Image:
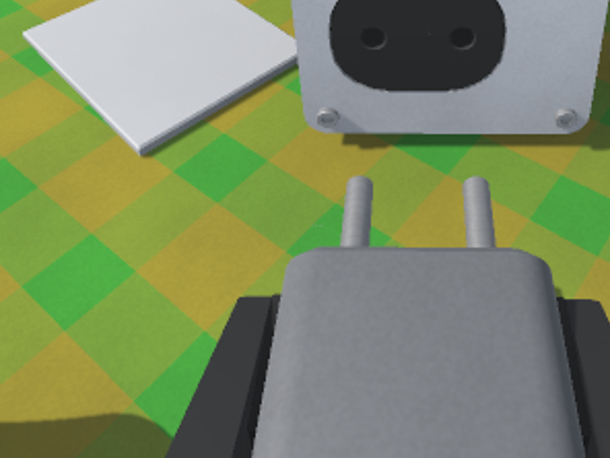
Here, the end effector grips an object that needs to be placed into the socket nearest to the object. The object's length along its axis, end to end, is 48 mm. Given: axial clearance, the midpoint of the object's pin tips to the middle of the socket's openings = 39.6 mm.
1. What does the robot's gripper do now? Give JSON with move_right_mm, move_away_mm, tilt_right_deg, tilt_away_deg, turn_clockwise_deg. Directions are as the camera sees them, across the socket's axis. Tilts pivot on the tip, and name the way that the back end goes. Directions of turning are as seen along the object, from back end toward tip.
{"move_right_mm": -0.1, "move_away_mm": 0.2, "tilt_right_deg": 0, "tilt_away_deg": 0, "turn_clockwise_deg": 0}

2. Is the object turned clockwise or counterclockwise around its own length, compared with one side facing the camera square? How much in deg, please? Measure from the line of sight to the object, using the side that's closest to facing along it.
0°

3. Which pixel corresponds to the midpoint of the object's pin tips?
(417, 183)

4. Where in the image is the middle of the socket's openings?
(417, 38)

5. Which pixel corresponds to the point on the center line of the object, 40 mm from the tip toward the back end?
(418, 451)

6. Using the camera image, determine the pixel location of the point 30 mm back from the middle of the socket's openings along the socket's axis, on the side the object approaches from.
(417, 141)

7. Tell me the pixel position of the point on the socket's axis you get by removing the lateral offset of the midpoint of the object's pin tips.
(417, 183)

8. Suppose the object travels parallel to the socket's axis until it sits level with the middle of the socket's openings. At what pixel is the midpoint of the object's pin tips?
(417, 38)
